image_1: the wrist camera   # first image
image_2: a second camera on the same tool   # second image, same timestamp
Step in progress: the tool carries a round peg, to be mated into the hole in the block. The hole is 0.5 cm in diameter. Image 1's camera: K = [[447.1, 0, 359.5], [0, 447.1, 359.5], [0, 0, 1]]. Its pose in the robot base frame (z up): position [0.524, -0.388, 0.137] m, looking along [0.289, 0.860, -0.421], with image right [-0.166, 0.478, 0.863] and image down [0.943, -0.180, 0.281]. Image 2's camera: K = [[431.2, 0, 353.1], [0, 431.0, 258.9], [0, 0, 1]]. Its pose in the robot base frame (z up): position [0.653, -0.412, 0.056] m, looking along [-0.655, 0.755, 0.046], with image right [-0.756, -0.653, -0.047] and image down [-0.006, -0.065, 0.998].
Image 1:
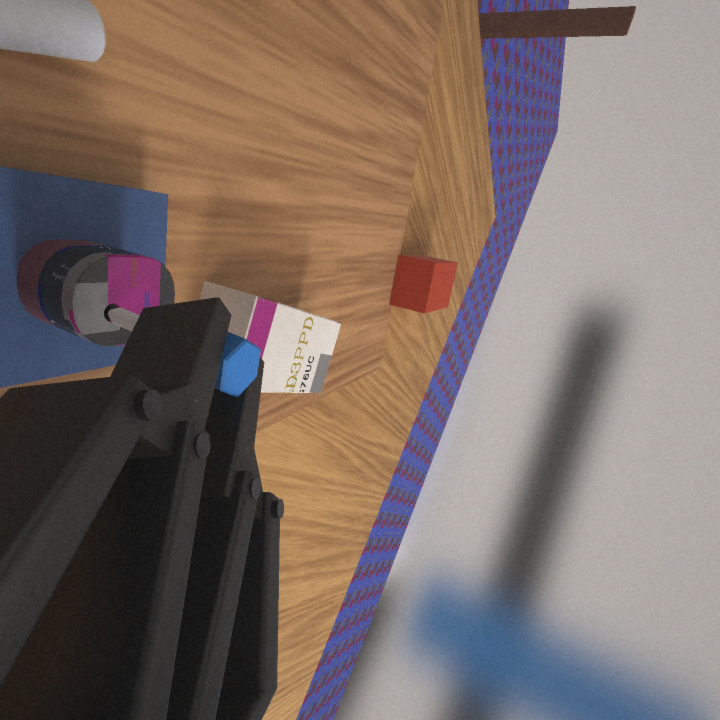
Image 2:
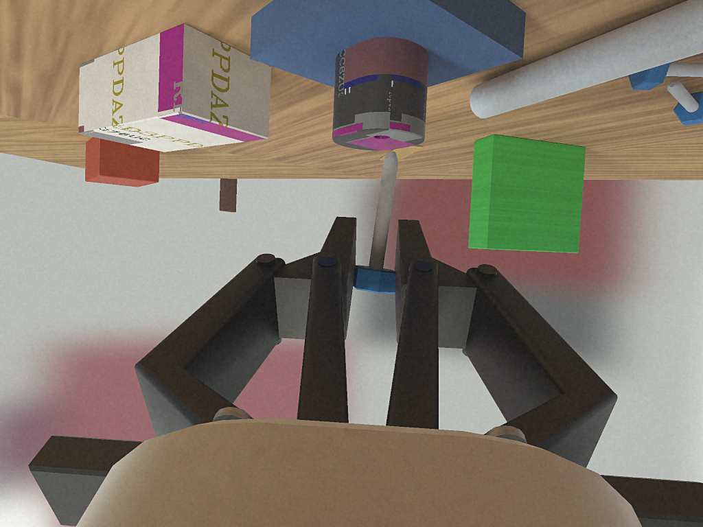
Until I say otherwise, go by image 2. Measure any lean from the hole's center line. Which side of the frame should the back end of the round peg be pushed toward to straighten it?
Right
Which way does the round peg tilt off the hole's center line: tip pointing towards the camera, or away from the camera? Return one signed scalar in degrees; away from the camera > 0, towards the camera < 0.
0
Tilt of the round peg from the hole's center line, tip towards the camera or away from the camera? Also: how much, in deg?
0 deg
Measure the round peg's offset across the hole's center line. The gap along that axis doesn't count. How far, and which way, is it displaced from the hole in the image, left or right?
3.5 mm right
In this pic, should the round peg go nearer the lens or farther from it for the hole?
Farther
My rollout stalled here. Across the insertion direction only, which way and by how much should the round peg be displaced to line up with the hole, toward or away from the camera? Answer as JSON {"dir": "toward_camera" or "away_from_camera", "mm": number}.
{"dir": "away_from_camera", "mm": 1.6}
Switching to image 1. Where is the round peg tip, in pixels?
(111,313)
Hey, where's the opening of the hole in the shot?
(113,312)
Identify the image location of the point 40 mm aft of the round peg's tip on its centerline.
(231,364)
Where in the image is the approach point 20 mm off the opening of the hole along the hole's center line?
(163,331)
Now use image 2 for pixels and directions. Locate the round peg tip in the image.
(392,151)
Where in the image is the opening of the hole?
(381,137)
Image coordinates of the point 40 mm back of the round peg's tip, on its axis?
(374,279)
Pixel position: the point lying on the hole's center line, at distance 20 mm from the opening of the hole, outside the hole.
(378,201)
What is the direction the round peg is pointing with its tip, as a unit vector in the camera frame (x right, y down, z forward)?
[0.14, -0.99, -0.05]
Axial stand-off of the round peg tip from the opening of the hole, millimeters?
4.7 mm
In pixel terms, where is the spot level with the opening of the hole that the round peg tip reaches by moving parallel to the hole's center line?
(393,136)
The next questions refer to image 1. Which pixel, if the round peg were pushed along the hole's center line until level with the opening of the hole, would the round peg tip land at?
(100,308)
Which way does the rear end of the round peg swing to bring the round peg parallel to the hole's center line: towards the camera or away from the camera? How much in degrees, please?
Towards, 5 deg
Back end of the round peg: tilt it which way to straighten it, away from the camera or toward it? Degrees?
Toward the camera, 5°
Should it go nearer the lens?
No
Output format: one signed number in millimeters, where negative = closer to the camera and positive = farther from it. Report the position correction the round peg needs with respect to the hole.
3.9
